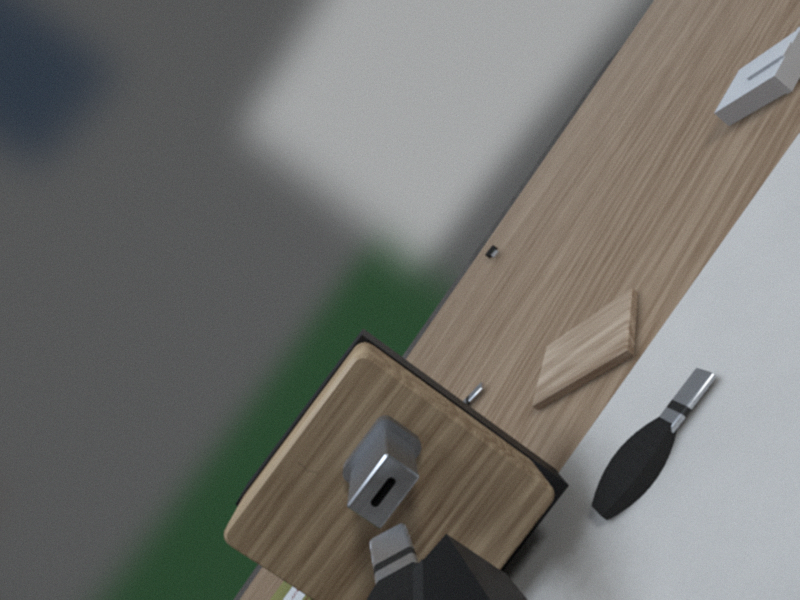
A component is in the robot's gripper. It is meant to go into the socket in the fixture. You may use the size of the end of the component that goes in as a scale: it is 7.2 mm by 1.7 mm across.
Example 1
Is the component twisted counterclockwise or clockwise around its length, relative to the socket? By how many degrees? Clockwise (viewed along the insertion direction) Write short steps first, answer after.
Across its leading end, its midline runs from (370, 544) to (405, 525)
Matched to the socket, that would run from (376, 552) to (399, 518)
So it's rolled about 29° clockwise
So: Clockwise, 29°
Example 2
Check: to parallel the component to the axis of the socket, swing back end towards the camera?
No
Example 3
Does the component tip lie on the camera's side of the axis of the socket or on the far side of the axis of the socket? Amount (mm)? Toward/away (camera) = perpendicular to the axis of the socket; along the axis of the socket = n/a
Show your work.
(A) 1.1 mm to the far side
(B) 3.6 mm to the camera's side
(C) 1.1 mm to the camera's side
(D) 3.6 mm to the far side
Leading end at (388, 535), socket at (383, 492)
Gap along the axis ≈ 14.8 mm
Pushed straight in, it lands at (386, 497)
Its miss has a component of 5.2 px away from the camera
Scale that way ≈ 4.62 px/mm
Offset = 5.2 / 4.62 = 1.1 mm
So: A
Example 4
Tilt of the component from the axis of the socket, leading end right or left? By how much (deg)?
Left, 4°
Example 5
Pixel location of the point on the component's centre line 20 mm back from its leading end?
(401, 590)
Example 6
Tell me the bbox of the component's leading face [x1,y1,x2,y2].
[368, 521, 407, 549]
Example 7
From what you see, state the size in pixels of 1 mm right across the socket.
4.8
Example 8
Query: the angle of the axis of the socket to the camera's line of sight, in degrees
25°
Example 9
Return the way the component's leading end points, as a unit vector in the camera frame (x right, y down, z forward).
[-0.14, 0.06, 0.99]
